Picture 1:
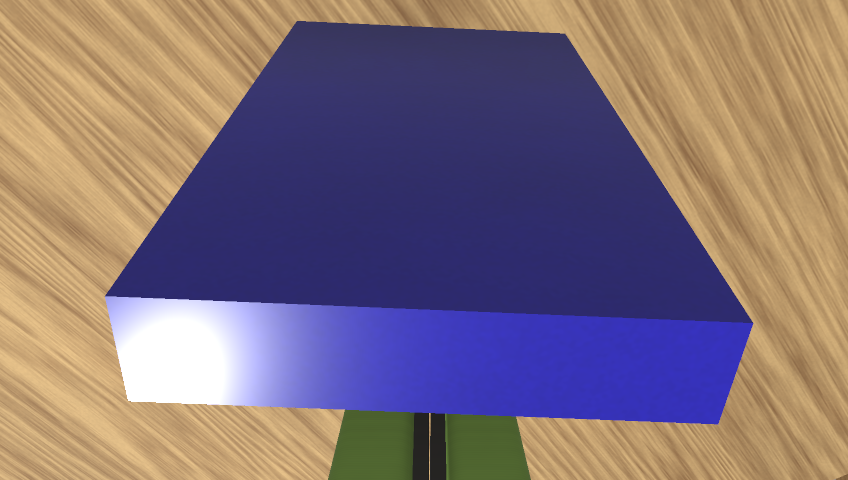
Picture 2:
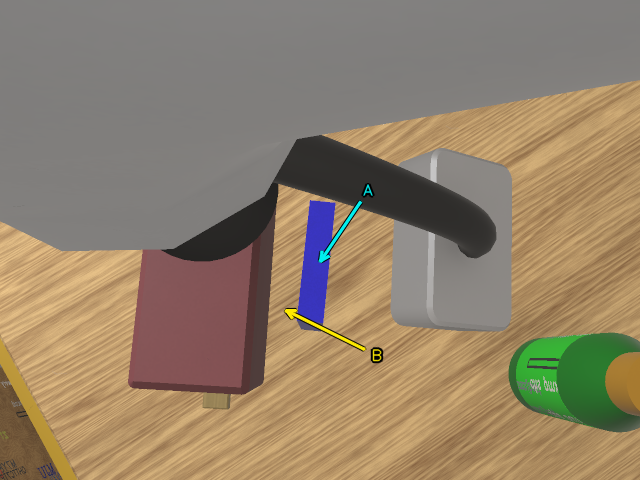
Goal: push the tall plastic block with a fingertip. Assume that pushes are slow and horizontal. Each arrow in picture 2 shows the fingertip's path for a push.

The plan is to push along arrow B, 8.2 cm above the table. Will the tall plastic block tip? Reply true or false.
true
